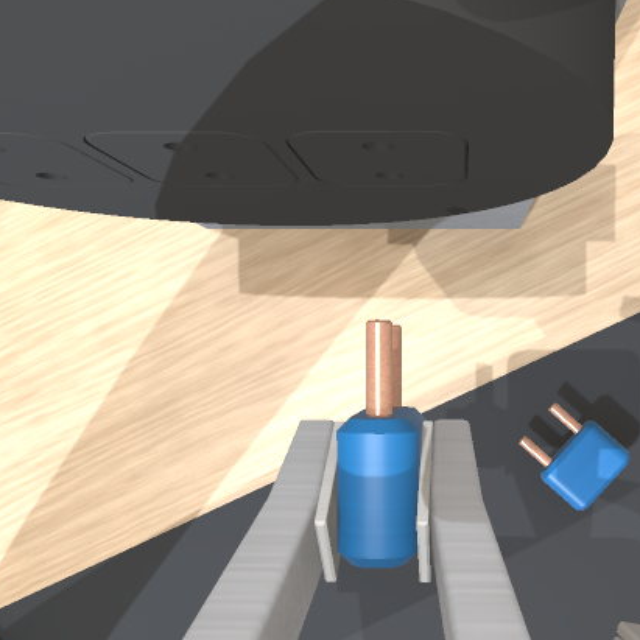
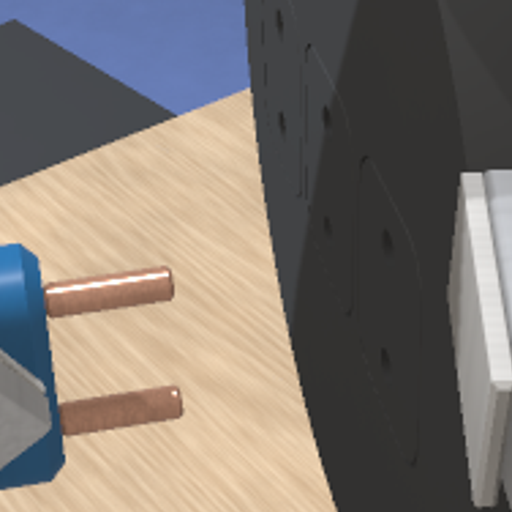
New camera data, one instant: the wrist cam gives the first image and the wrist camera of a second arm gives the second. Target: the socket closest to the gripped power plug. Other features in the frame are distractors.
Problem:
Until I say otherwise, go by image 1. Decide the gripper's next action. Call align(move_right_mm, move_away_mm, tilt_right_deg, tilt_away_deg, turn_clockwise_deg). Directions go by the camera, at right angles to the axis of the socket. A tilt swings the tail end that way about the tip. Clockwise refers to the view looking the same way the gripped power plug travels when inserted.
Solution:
align(0.0, 0.0, 0, 0, 0)
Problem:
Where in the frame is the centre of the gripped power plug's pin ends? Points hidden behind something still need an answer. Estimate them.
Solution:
(385, 322)
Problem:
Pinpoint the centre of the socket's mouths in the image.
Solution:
(384, 162)
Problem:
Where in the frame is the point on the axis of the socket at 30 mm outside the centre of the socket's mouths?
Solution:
(385, 336)
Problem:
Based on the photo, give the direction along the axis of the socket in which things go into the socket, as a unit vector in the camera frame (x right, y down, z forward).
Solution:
[0.00, -1.00, -0.07]
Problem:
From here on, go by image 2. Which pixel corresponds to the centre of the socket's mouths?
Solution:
(387, 310)
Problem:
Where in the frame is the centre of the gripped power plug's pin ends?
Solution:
(176, 343)
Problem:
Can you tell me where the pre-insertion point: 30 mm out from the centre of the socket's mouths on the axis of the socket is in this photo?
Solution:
(157, 346)
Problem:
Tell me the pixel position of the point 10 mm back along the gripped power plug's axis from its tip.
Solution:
(98, 355)
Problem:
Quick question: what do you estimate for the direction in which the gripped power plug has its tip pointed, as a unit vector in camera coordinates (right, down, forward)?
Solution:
[0.98, -0.13, 0.14]
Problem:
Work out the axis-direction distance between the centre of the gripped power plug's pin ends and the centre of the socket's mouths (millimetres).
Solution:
27.5
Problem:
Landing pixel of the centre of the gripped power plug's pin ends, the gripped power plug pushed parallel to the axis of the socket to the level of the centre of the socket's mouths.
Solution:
(387, 310)
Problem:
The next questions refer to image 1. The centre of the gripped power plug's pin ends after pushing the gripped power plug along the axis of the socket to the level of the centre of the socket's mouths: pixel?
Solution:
(384, 162)
